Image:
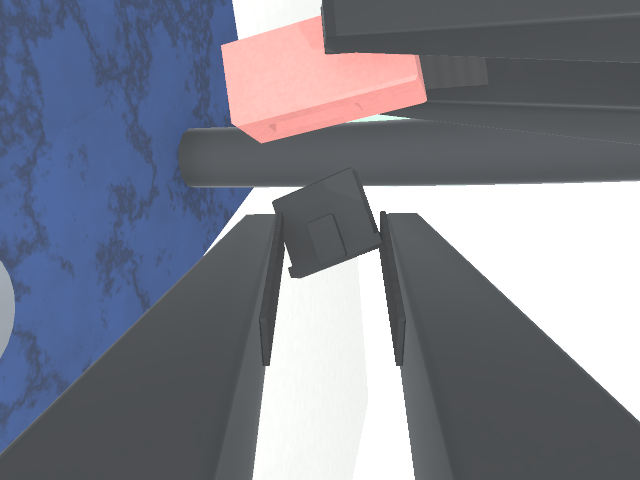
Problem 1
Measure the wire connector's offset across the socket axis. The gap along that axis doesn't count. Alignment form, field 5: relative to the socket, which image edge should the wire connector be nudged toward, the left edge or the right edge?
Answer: Right edge

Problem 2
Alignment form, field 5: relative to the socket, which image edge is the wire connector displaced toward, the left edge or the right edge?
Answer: Left edge

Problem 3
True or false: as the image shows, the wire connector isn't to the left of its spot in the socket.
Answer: False

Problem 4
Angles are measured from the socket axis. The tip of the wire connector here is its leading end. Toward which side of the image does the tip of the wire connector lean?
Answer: Left

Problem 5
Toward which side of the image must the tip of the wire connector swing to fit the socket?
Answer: Right

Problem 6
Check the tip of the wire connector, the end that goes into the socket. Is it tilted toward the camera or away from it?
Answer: Away from it

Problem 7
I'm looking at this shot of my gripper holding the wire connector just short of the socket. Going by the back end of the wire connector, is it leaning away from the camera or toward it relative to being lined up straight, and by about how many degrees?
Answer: Toward the camera, 2°

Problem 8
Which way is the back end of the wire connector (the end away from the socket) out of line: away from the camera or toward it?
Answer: Toward it

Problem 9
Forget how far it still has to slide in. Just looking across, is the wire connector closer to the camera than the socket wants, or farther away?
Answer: farther away

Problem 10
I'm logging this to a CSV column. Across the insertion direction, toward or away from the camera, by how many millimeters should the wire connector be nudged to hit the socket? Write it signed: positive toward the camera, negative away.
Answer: 4.3
